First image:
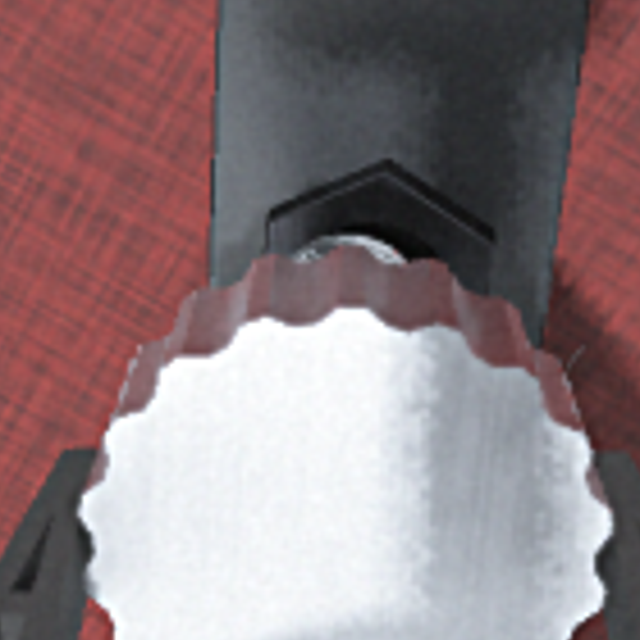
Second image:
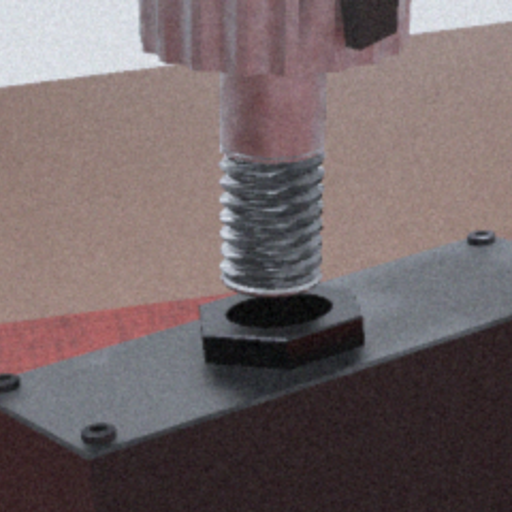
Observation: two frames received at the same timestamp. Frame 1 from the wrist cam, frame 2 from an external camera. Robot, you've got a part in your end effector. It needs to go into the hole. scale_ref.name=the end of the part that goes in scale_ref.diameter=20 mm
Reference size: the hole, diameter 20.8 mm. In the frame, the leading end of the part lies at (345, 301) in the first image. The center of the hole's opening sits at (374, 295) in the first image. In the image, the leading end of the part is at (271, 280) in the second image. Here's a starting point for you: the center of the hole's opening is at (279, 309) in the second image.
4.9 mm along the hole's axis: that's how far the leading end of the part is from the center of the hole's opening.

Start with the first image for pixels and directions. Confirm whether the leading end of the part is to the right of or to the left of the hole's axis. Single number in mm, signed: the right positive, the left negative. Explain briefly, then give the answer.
Leading end at (345, 301), hole at (374, 295)
Gap along the axis ≈ 4.9 mm
Pushed straight in, it lands at (349, 286)
Its miss has a component of 25.9 px to the left
Scale that way ≈ 7.47 px/mm
Offset = 25.9 / 7.47 = 3.5 mm
Final answer: -3.5
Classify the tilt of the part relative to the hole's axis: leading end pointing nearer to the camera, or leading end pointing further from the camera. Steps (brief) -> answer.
Leading end at (345, 301)
50 mm back along its center line: (344, 495)
If it were straight, that would be at (291, 506)
The difference has a component of 22.0 px nearer to the camera
At about 8.68 px/mm, that's 22.0 / 8.68 = 2.5 mm
Its back end leans asin(2.5 / 50) = 3° that way, so its leading end points further from the camera
Final answer: Further
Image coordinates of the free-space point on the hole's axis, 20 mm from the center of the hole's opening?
(359, 361)
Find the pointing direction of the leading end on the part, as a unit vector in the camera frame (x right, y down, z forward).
[0.02, -0.35, 0.94]
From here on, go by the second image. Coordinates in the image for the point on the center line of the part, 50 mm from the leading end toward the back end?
(274, 5)
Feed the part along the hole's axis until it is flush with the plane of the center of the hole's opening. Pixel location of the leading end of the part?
(272, 305)
